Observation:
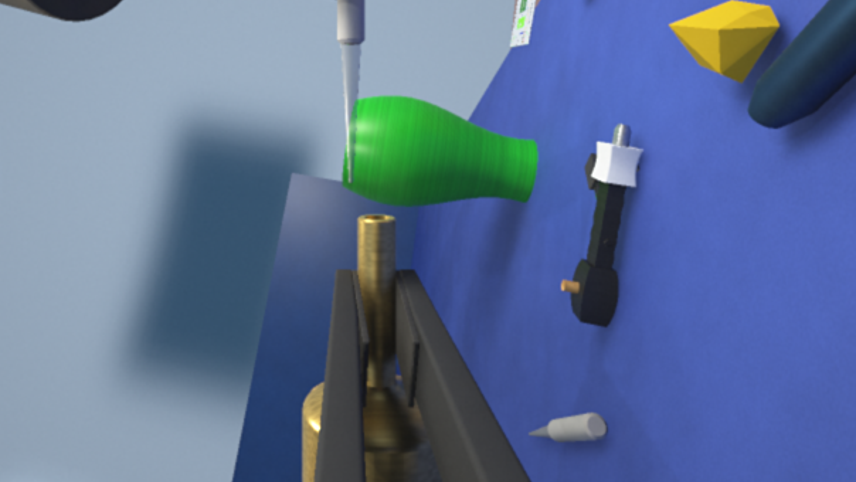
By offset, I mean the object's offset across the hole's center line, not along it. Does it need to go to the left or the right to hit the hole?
right

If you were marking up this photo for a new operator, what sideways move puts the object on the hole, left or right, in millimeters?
Right, 7 mm

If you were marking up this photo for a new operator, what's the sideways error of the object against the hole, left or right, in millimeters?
Left, 7 mm

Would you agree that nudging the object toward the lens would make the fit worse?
No

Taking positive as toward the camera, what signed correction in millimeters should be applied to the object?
+18 mm
